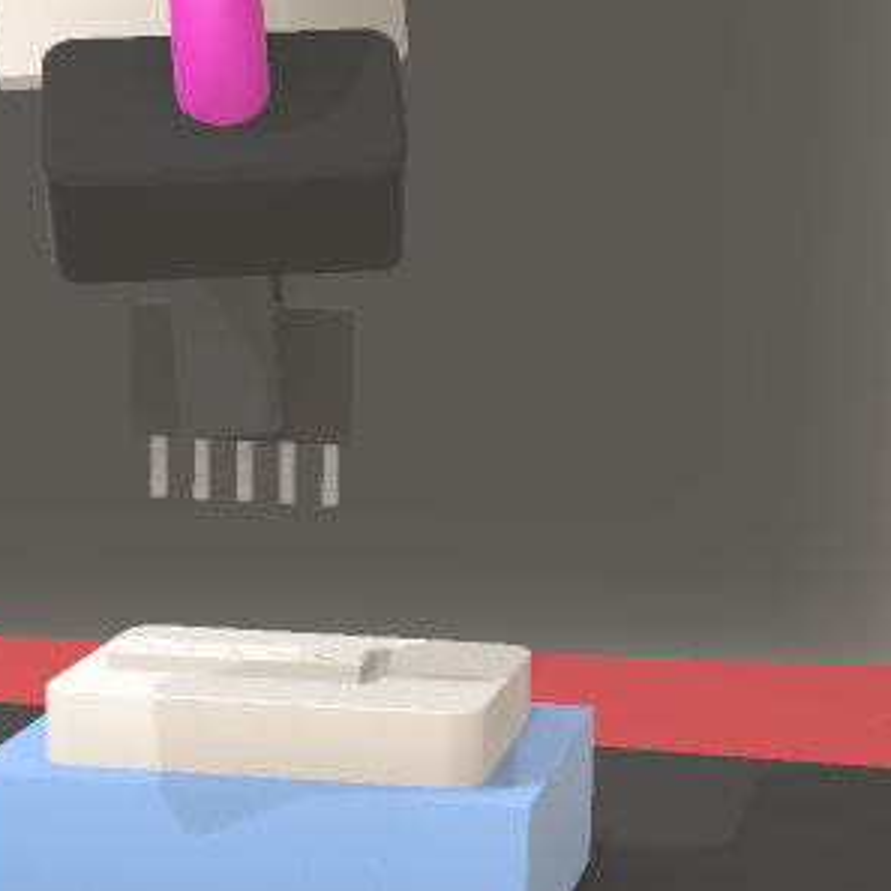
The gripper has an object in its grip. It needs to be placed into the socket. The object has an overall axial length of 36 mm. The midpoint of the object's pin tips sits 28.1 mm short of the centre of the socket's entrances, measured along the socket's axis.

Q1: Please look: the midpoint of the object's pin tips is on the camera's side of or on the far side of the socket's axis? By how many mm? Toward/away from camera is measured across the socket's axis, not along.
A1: Unclear from this view: probably between 7.0 mm to the camera's side and 5.0 mm to the far side. I'd look again from closer, or from another side.
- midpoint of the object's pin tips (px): (244, 500)
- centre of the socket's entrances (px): (242, 650)
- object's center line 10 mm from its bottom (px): (245, 445)
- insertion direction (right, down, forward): [-0.03, 0.98, 0.19]
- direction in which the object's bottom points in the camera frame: [-0.03, 0.98, 0.19]
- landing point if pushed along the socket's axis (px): (243, 651)
